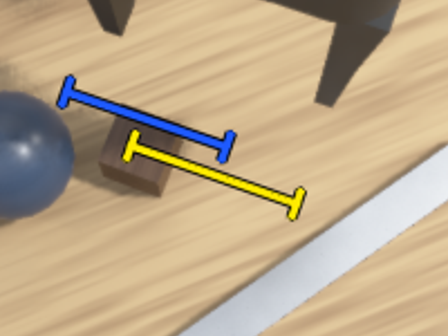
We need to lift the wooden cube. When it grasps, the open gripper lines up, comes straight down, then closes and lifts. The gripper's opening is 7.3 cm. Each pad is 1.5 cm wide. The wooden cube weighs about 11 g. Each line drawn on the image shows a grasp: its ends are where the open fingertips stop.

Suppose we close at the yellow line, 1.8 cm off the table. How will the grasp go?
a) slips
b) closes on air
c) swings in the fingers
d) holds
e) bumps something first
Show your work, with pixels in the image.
Open fingertips: (131, 145) and (296, 203)
Way in: a finger hits the wooden cube at (124, 153).
Answer: e
